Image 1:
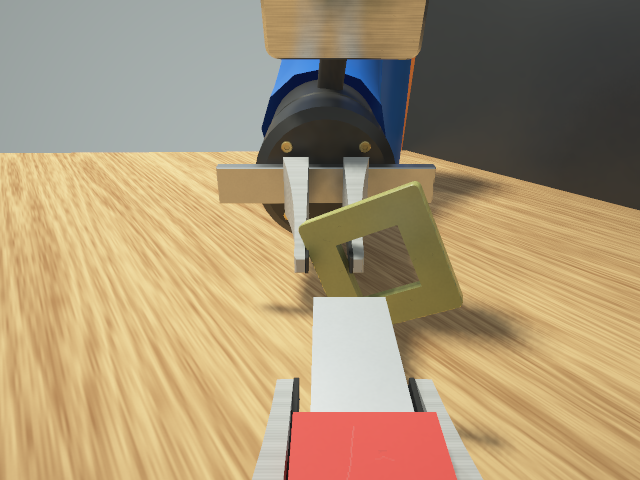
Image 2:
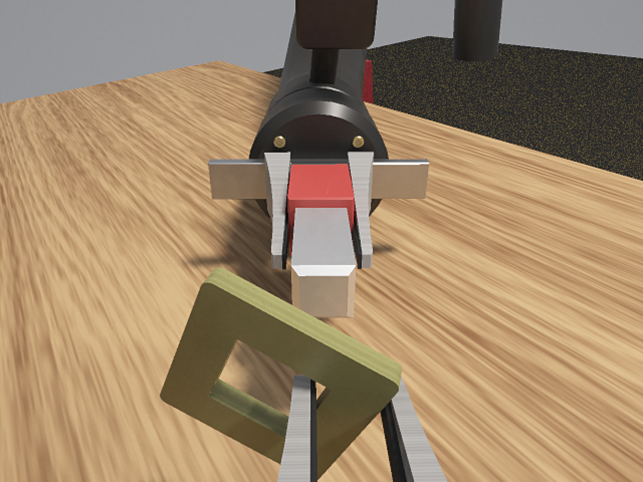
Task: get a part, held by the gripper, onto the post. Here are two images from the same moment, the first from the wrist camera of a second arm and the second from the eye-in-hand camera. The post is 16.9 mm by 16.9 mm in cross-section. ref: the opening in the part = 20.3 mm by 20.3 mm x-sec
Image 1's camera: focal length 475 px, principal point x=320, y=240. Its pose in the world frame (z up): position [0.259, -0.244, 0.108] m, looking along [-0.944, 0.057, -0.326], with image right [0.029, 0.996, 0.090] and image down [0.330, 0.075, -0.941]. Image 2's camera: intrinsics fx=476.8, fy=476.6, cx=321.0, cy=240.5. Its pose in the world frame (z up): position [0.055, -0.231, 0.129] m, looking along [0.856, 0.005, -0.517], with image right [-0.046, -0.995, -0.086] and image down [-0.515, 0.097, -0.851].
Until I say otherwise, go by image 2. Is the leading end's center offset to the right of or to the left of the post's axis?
Left

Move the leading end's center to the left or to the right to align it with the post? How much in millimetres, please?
Right, 10.8 mm

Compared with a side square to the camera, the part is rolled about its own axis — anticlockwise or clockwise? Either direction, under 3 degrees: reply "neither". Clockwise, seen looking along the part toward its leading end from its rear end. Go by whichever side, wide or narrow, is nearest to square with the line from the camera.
Clockwise

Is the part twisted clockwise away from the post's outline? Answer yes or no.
Yes

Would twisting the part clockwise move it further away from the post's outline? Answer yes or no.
Yes

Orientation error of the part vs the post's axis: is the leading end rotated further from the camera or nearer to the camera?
Nearer

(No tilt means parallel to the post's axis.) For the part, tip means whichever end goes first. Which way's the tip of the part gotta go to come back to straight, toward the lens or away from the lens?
Away

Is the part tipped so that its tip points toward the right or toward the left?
Its tip points toward the right.

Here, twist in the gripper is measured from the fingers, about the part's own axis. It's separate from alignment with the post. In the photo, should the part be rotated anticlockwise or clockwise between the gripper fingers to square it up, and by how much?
It should be rotated 24° anticlockwise between the fingers.
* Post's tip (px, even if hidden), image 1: x=348, y=322
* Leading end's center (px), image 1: x=378, y=265
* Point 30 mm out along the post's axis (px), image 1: x=342, y=268
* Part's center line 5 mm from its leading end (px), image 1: x=380, y=260
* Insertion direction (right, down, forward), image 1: [0.00, 0.39, -0.92]
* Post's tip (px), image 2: x=323, y=296
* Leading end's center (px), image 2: x=274, y=374
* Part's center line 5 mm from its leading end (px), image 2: x=266, y=393
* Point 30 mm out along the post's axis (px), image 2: x=326, y=377
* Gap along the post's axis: 30.1 mm
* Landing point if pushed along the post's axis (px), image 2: x=282, y=294
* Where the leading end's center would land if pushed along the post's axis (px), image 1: x=391, y=319

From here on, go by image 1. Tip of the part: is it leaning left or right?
Left.

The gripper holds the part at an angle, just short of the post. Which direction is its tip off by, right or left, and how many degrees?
Left, 15 degrees
